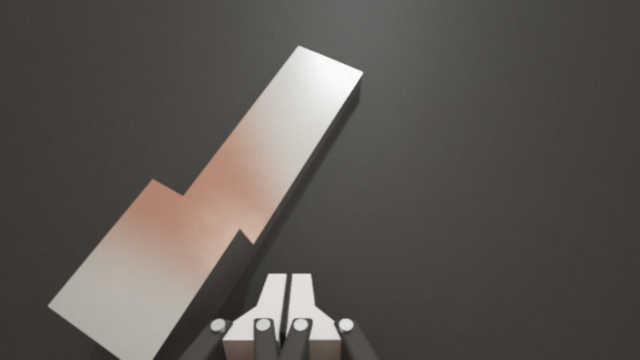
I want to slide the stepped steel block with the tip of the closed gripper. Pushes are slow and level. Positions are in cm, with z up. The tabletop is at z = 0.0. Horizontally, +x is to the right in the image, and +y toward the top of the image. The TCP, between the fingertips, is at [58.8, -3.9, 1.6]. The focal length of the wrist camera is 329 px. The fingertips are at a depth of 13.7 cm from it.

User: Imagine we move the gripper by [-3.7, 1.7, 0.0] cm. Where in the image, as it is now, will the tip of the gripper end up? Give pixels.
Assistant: [207, 245]

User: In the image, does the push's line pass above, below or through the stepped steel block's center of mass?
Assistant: Below it

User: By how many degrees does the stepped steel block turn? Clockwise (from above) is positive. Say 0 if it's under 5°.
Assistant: 18
